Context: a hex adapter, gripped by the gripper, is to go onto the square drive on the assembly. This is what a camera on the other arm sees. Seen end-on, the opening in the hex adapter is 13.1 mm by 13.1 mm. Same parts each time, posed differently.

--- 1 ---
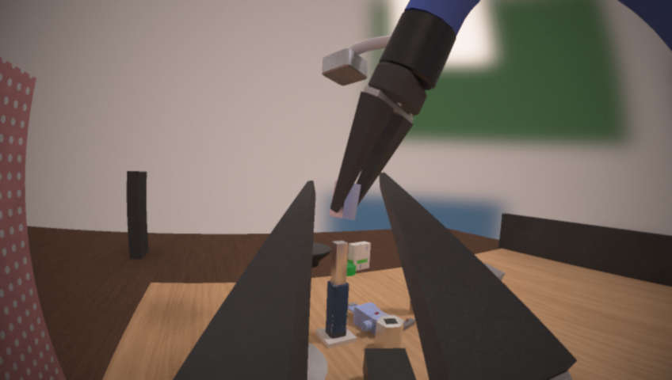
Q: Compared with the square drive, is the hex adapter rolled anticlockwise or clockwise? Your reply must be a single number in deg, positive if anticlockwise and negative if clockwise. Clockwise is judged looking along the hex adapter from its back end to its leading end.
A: +30
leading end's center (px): (342, 217)
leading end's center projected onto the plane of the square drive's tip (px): (341, 242)
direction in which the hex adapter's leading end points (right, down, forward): [-0.17, 0.98, -0.03]

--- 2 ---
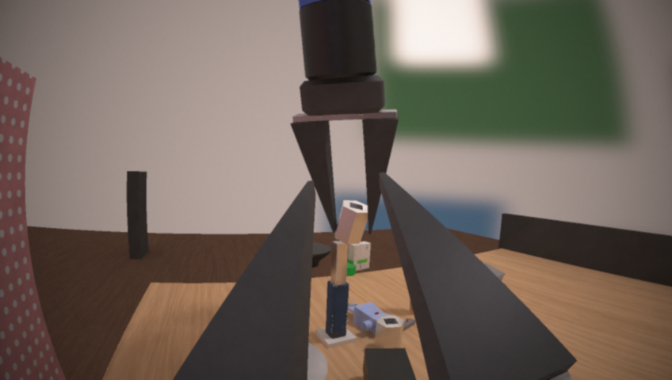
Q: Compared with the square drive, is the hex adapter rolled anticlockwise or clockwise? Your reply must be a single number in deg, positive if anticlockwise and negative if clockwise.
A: -27
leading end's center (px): (347, 237)
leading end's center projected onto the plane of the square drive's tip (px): (346, 242)
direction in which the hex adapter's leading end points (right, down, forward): [-0.24, 0.91, 0.33]

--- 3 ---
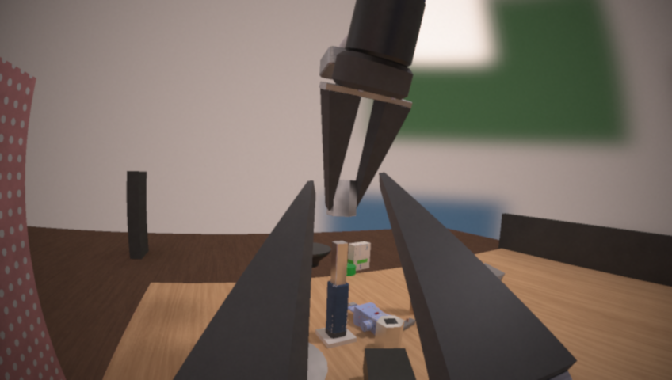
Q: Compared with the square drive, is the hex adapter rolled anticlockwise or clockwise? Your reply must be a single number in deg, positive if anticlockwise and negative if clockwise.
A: 0
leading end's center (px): (341, 214)
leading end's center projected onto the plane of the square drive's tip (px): (340, 242)
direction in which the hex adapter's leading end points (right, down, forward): [-0.04, 1.00, 0.04]

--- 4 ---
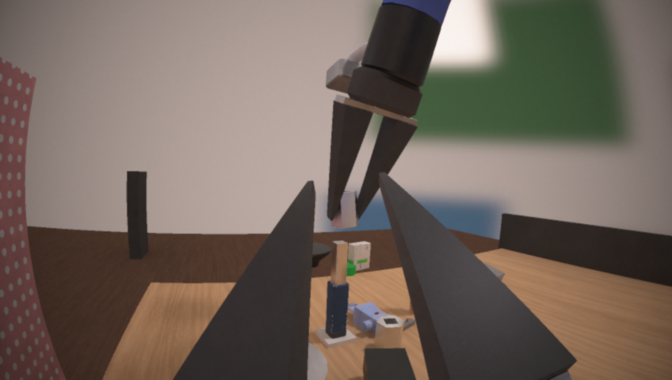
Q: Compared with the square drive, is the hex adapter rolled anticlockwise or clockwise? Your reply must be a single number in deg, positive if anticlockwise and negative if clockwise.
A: +21
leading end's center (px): (345, 225)
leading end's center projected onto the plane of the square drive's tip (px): (344, 241)
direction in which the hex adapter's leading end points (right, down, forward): [0.07, 0.99, 0.10]

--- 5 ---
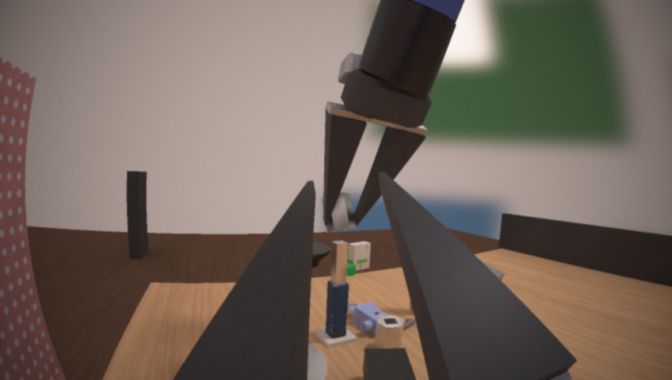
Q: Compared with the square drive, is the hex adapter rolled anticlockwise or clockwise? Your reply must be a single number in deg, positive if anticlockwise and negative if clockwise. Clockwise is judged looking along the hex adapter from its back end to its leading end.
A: +5
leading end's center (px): (341, 230)
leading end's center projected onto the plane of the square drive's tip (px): (341, 242)
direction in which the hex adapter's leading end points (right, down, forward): [0.18, 0.96, -0.19]

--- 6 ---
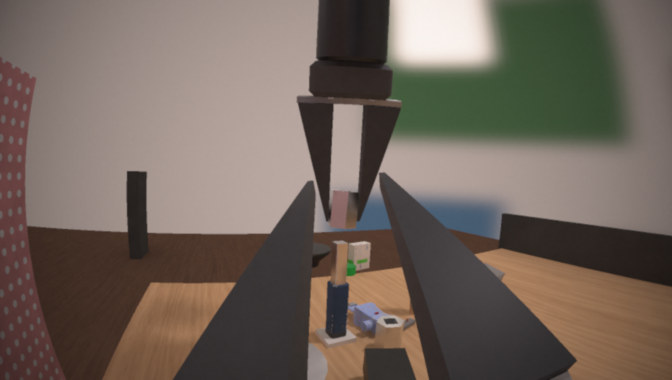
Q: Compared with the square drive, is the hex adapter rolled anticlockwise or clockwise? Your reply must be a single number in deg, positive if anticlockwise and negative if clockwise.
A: -14
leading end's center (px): (341, 226)
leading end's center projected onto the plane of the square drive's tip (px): (340, 243)
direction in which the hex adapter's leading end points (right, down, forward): [-0.10, 0.99, 0.03]

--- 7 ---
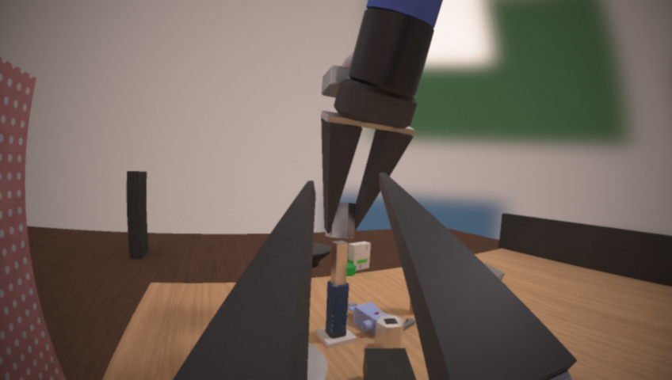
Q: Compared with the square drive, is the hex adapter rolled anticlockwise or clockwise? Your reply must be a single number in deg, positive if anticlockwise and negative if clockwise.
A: 0
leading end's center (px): (339, 236)
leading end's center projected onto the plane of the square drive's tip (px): (339, 241)
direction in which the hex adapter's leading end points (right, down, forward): [-0.05, 1.00, -0.09]

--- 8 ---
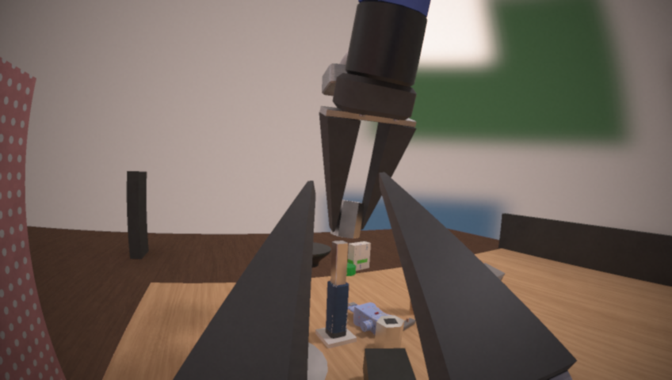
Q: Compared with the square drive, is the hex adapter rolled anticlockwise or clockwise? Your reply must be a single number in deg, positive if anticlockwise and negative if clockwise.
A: +5
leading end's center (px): (344, 235)
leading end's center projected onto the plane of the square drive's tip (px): (344, 242)
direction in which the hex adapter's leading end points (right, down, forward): [-0.15, 0.99, -0.01]
